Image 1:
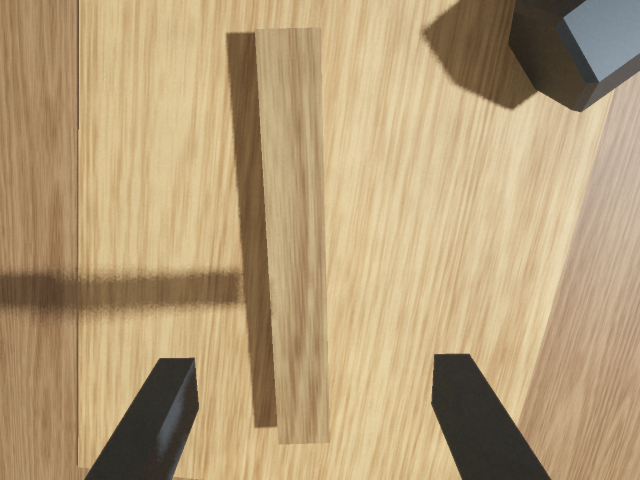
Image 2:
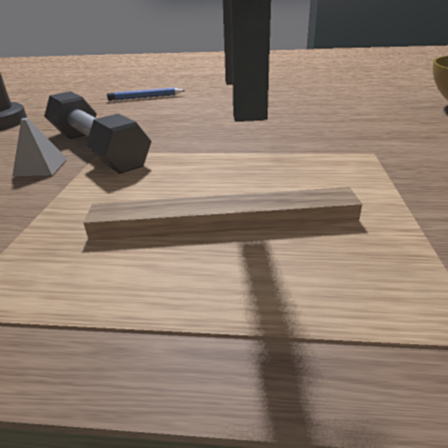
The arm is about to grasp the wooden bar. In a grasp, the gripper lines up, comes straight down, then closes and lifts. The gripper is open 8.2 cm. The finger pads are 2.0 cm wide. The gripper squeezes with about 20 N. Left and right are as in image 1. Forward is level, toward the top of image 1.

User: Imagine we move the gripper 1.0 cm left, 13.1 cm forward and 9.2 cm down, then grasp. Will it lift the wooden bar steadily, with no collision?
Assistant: Yes

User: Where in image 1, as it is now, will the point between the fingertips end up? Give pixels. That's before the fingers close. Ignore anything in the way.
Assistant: (290, 21)

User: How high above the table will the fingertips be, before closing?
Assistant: 0.6 cm

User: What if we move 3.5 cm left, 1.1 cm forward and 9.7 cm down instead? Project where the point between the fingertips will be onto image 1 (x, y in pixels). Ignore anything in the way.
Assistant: (249, 263)

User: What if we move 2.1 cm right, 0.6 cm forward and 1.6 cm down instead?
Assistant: (370, 341)
